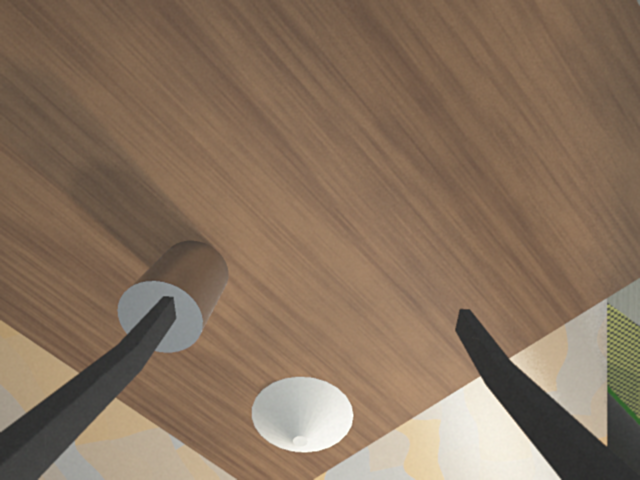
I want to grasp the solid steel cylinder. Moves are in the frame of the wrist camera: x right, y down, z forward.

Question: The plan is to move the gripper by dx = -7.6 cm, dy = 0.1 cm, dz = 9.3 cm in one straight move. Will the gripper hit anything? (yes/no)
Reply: yes
